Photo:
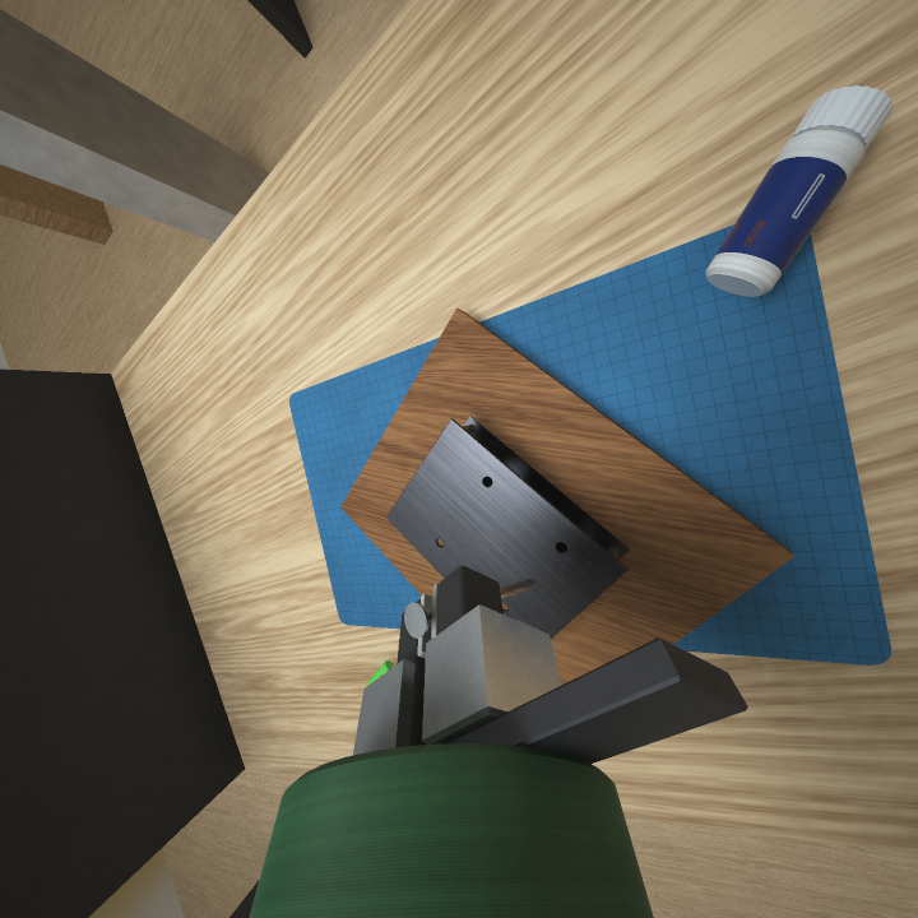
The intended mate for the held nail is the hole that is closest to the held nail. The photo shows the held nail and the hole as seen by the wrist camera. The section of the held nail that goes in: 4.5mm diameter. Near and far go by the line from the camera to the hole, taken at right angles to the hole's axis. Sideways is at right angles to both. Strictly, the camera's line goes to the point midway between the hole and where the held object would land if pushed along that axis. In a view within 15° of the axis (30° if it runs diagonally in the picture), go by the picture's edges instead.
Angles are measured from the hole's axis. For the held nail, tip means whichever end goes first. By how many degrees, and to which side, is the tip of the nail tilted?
19° to the right
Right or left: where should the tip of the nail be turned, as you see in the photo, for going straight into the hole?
left
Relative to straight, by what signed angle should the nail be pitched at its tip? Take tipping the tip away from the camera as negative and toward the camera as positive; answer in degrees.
+6°
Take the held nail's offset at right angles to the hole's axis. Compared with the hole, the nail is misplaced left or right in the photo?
Left
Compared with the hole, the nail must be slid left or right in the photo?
Right
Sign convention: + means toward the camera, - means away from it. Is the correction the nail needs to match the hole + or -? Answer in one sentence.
The correction is +.
